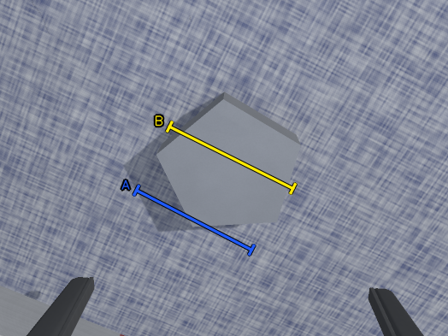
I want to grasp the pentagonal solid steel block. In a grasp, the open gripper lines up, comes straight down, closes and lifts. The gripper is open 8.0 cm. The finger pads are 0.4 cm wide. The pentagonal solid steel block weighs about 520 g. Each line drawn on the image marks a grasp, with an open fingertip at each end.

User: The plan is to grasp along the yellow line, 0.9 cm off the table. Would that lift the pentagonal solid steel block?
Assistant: Yes.
